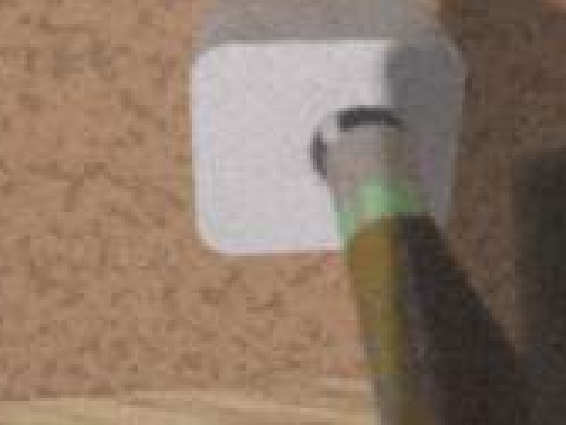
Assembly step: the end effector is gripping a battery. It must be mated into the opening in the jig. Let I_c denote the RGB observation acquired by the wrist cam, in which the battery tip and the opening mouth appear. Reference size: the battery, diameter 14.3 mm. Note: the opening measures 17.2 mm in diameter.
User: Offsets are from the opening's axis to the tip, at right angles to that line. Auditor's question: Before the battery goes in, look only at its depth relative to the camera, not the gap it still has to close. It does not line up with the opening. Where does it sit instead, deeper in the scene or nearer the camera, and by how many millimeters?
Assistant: Nearer the camera, 5 mm

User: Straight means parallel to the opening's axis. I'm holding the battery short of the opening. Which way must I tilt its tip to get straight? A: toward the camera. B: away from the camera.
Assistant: B

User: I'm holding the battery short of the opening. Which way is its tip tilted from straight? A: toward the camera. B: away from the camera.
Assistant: A
